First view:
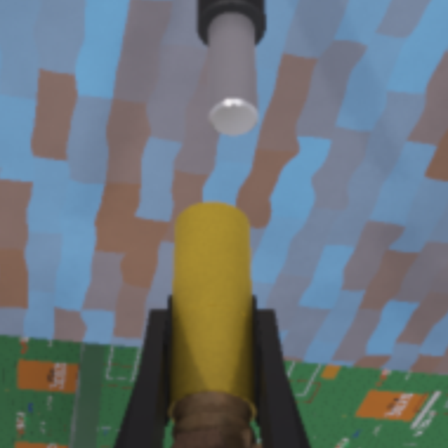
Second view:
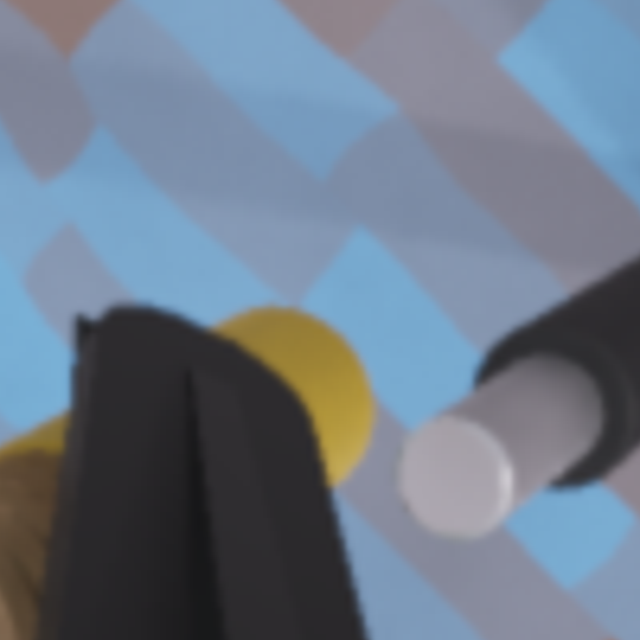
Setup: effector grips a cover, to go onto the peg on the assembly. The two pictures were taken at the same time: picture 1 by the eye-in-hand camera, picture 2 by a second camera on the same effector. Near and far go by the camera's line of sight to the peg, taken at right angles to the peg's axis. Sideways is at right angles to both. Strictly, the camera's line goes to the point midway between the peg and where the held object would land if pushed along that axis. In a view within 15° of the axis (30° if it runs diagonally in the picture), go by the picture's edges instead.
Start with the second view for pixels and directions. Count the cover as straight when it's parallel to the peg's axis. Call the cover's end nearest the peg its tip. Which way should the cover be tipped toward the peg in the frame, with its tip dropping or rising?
dropping

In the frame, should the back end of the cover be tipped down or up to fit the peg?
up

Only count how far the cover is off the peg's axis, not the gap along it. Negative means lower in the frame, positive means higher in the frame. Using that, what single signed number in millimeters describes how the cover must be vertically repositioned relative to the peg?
-11.6 mm

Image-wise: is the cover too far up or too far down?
Too far up
